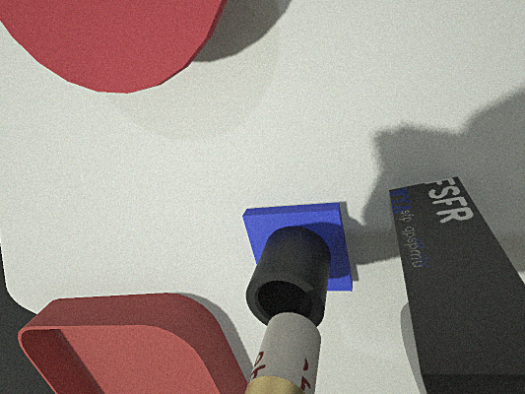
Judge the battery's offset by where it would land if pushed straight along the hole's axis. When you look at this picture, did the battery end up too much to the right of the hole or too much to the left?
right
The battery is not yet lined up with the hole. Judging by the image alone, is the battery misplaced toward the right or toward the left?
Toward the right
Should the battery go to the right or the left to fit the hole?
It should go to the left.
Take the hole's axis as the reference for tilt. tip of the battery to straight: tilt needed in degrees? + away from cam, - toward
-6°
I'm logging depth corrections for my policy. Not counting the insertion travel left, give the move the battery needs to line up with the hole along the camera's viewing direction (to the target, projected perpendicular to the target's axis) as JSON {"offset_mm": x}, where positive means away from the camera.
{"offset_mm": -2}
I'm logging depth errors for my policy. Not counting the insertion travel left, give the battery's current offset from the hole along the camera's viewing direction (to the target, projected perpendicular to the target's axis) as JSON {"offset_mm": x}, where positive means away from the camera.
{"offset_mm": 2}
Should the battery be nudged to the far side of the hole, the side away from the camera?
No
